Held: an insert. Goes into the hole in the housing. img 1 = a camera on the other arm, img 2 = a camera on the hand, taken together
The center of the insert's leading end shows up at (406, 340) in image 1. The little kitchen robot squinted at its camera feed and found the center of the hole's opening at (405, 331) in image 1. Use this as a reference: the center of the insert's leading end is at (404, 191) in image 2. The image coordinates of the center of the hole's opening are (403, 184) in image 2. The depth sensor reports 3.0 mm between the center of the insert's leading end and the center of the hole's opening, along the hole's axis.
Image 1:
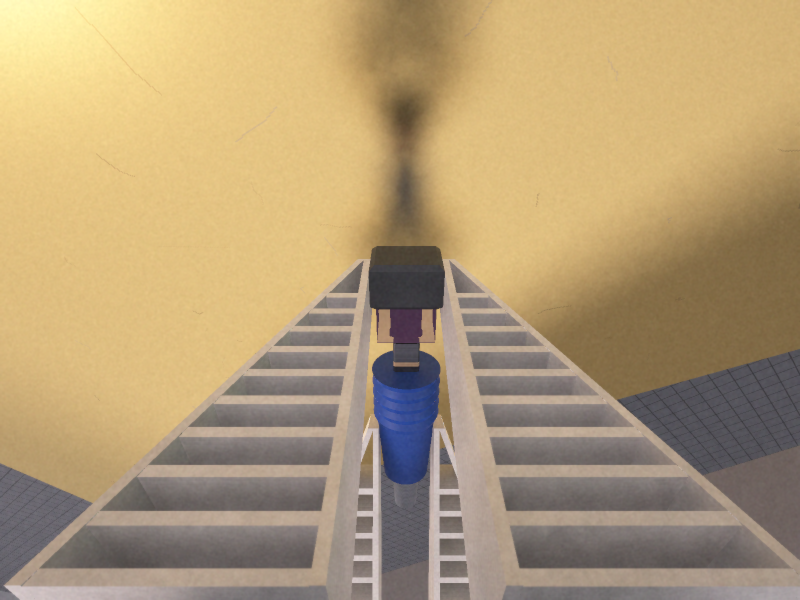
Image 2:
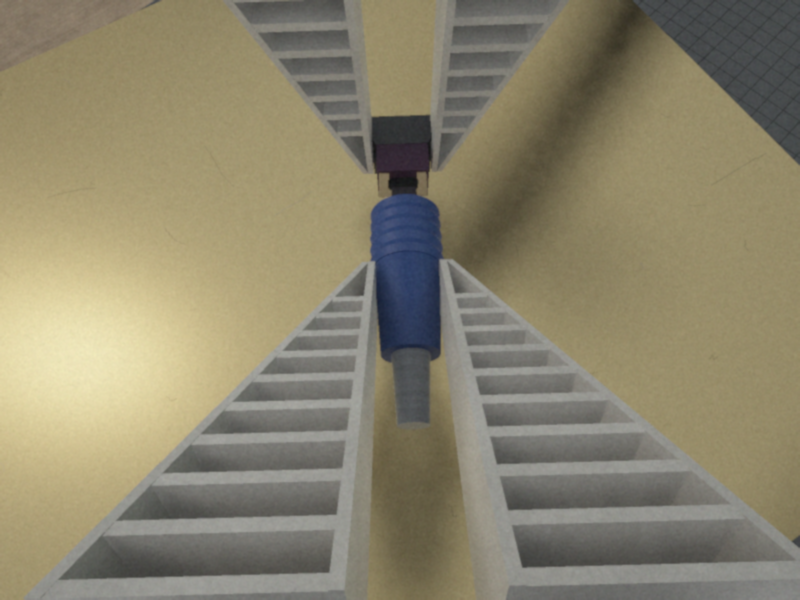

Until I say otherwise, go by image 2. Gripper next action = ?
It's lined up and straight, so push it straight in.

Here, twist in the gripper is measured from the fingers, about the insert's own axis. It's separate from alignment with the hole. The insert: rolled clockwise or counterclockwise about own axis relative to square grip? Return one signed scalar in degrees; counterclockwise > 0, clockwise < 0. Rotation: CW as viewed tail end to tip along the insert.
0

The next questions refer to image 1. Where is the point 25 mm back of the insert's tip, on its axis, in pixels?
(406, 404)

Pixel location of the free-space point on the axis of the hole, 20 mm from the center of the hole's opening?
(405, 385)

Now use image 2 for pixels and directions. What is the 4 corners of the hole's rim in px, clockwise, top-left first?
(388, 178), (417, 177), (417, 189), (389, 190)

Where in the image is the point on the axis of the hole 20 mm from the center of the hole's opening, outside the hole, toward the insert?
(405, 234)

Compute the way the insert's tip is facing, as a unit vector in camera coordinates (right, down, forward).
[-0.03, -0.87, 0.48]

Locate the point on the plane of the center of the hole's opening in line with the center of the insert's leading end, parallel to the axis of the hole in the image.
(403, 184)

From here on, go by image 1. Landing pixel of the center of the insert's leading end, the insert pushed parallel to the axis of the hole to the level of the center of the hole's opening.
(406, 331)
